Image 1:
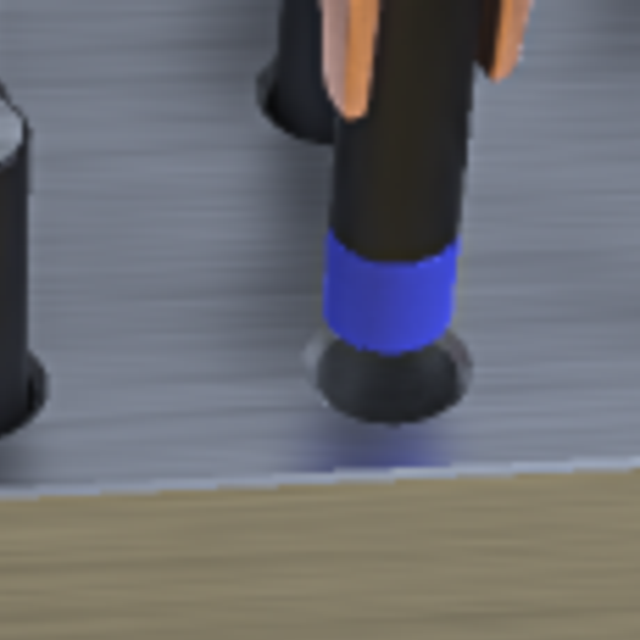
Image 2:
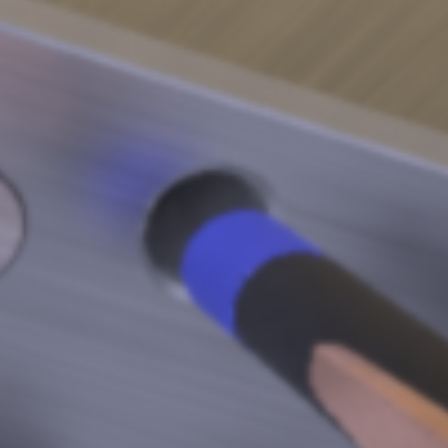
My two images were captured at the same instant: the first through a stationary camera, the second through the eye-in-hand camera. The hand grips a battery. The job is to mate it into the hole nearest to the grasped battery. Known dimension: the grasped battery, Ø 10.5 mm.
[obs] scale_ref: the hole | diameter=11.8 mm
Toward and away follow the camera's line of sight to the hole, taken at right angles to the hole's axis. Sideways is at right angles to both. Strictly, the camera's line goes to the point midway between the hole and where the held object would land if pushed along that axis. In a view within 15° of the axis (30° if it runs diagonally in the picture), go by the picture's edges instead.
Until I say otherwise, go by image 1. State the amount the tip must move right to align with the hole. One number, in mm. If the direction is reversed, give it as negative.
0.4
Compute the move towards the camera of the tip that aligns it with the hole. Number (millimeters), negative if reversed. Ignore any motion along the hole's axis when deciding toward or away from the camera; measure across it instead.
0.8
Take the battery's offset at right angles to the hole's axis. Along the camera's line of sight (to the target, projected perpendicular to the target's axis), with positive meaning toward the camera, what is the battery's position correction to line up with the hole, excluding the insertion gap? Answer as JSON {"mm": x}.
{"mm": 0.8}
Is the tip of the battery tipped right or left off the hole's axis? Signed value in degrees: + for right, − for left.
0.0
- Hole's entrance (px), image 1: (387, 366)
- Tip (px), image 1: (386, 312)
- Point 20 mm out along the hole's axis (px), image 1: (404, 171)
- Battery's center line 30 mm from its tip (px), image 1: (412, 8)
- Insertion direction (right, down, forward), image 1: [-0.03, 0.61, 0.79]
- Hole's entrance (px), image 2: (212, 234)
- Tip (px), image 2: (238, 264)
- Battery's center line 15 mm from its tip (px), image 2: (331, 337)
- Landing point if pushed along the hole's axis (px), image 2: (211, 243)
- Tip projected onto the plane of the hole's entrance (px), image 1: (382, 359)
